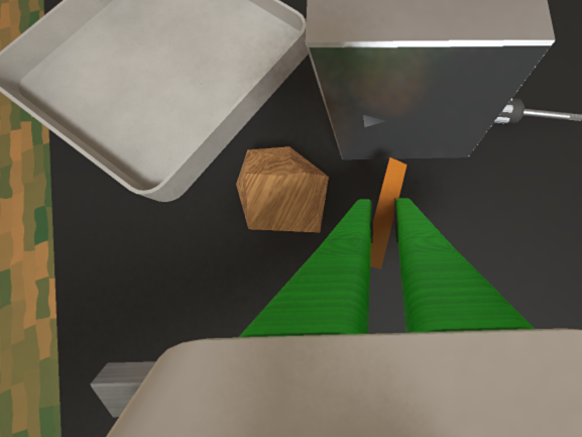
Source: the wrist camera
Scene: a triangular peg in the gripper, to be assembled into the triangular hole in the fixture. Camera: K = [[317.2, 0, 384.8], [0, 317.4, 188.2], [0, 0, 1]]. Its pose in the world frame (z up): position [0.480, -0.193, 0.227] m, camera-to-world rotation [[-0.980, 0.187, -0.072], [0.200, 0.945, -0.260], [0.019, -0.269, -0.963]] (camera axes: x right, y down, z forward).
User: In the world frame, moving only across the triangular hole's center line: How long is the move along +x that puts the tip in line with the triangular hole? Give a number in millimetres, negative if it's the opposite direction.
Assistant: 11.2
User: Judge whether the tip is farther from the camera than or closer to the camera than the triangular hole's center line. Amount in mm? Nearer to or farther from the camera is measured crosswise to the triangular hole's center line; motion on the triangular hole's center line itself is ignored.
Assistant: farther, 12.1 mm
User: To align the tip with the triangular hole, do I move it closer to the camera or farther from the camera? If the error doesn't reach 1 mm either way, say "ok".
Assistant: closer
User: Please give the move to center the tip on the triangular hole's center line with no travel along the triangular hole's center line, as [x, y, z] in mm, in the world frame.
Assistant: [11.2, -2.0, 11.8]
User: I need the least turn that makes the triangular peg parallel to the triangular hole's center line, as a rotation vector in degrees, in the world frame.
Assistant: [1, 0, 16]
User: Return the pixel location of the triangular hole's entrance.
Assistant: (371, 121)
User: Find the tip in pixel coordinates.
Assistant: (395, 161)
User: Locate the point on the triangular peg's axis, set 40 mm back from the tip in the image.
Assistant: (375, 241)
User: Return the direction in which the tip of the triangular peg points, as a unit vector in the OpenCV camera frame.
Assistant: [0.24, -0.94, 0.24]
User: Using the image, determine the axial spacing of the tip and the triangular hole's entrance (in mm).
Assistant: 16.2 mm
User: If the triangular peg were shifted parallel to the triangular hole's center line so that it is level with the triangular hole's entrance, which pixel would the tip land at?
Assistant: (394, 131)
